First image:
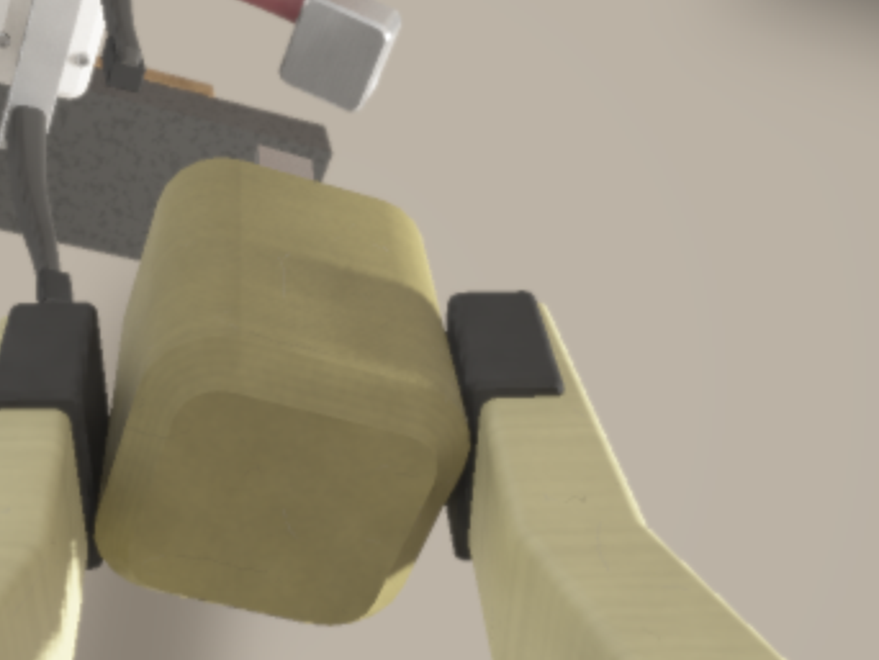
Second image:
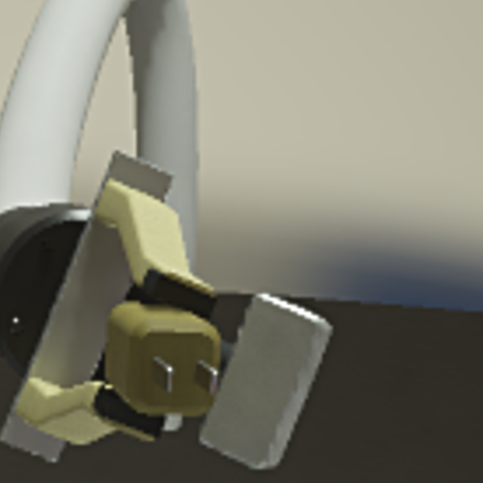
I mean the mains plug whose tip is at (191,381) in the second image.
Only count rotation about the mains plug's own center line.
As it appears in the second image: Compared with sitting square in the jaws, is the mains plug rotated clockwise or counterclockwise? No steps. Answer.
Counterclockwise

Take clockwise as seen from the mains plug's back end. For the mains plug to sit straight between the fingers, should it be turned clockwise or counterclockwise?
Counterclockwise

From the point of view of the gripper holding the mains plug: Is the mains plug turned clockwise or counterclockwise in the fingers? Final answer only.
Clockwise

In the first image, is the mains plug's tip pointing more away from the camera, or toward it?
Away

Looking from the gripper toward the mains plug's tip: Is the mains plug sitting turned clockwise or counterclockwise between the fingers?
Clockwise
